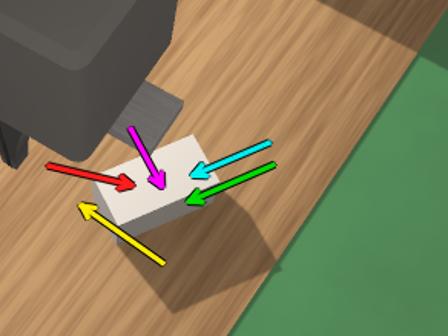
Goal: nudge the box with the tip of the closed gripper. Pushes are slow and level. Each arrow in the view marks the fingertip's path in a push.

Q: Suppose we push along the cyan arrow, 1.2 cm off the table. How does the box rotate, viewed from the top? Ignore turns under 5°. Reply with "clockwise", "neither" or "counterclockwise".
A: neither
